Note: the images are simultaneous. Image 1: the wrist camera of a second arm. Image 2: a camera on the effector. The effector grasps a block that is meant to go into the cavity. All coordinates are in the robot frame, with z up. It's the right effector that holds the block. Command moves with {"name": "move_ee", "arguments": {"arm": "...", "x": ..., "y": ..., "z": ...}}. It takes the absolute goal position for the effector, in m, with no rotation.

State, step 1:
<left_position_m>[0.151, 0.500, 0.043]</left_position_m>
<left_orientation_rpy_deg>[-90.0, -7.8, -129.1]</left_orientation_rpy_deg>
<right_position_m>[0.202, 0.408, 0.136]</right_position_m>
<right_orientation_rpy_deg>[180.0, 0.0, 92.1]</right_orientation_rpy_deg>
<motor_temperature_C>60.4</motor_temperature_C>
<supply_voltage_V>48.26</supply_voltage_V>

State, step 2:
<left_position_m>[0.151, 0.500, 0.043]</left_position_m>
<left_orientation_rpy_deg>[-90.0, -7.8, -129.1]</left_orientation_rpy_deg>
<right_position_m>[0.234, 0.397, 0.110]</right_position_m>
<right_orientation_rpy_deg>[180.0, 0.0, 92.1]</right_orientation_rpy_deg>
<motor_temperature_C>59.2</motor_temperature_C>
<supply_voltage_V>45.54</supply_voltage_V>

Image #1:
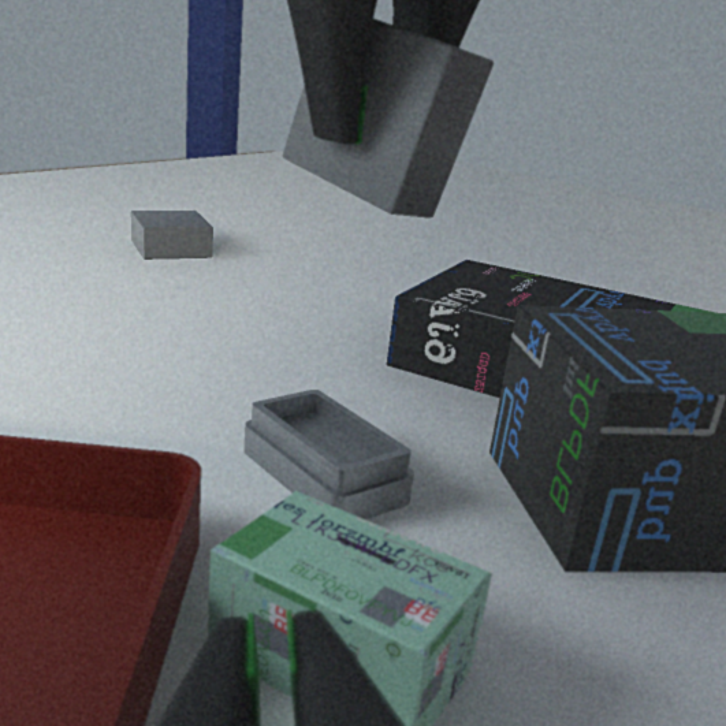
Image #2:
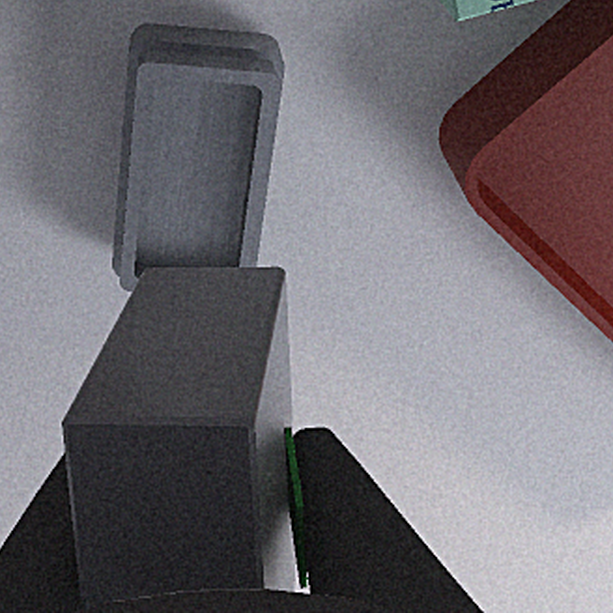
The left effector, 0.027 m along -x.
{"name": "move_ee", "arguments": {"arm": "left", "x": 0.124, "y": 0.500, "z": 0.043}}
